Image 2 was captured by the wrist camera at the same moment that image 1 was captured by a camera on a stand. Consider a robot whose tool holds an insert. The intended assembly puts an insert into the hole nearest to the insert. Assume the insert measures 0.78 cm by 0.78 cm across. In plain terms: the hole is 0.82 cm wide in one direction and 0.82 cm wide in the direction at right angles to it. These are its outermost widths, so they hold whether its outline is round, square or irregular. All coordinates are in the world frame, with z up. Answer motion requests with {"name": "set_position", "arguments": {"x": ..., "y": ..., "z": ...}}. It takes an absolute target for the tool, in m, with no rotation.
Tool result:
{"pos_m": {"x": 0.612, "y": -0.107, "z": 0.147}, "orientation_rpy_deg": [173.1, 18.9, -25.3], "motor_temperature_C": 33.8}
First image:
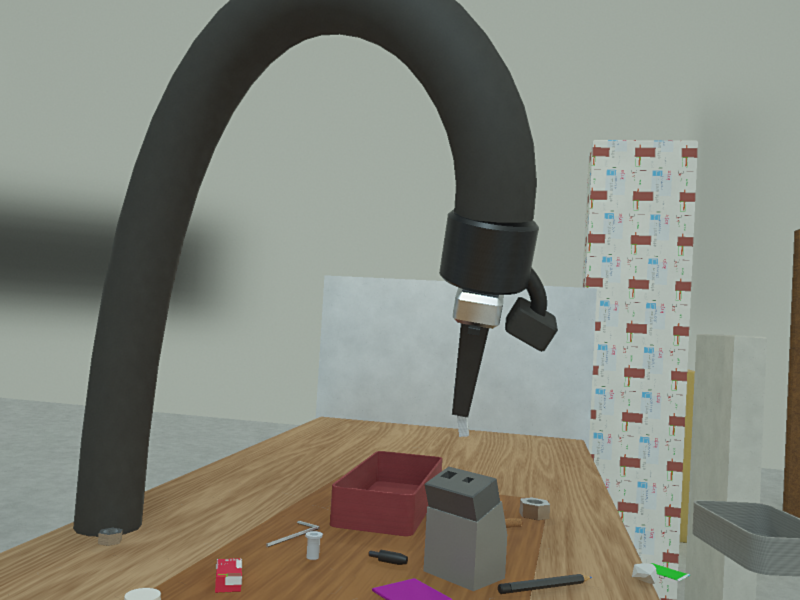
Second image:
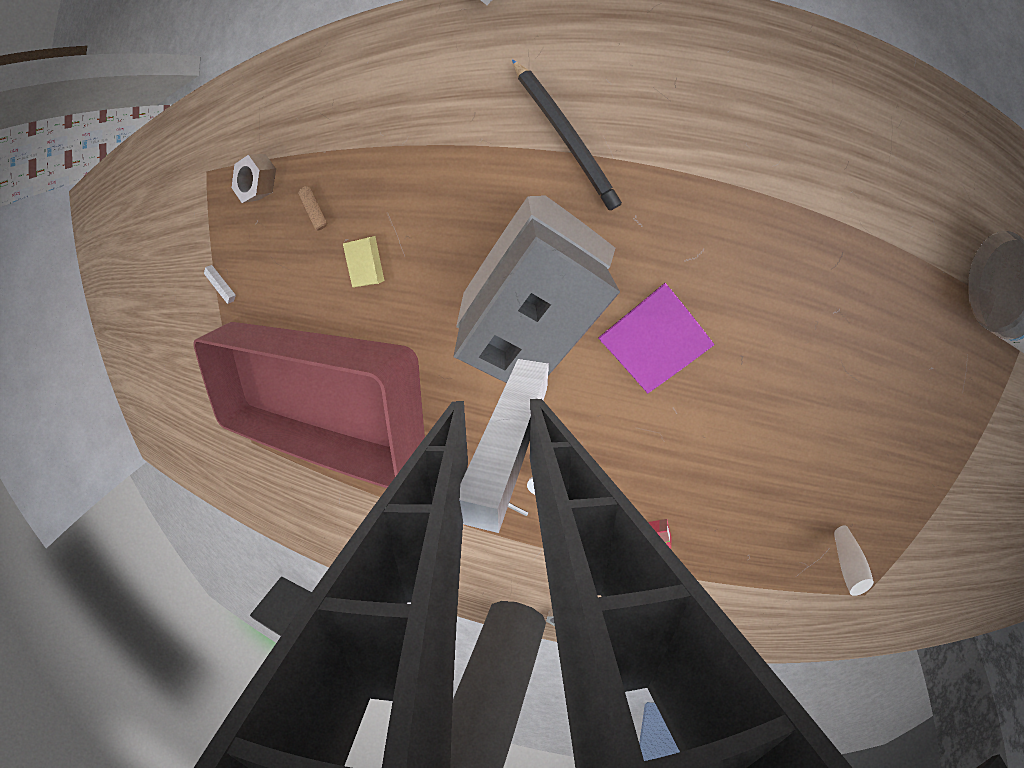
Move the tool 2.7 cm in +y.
{"name": "set_position", "arguments": {"x": 0.612, "y": -0.080, "z": 0.147}}

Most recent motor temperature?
33.8 C
